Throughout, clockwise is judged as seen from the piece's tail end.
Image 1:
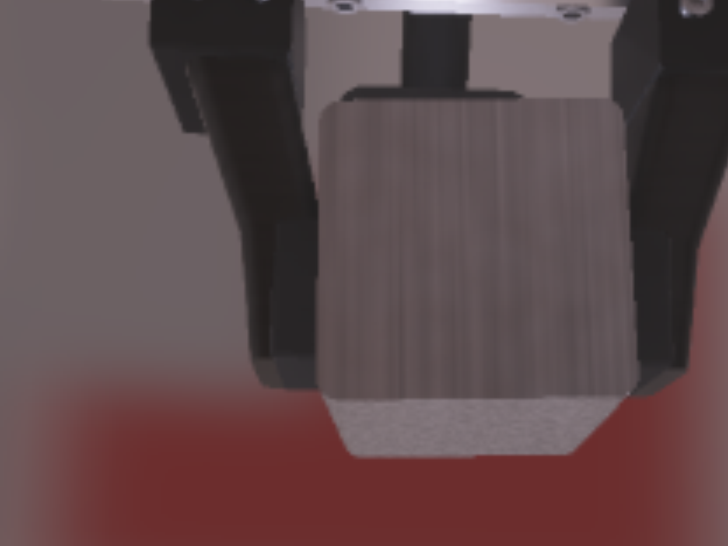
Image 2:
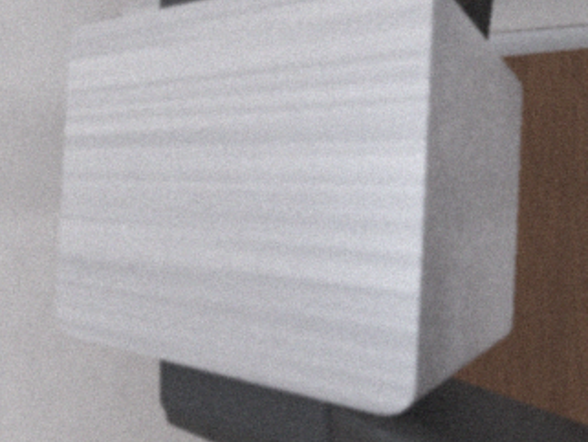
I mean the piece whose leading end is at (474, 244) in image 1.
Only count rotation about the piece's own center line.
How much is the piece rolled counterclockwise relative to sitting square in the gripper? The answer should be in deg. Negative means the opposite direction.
-2

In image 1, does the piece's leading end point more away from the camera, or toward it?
Toward

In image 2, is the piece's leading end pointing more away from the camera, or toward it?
Away
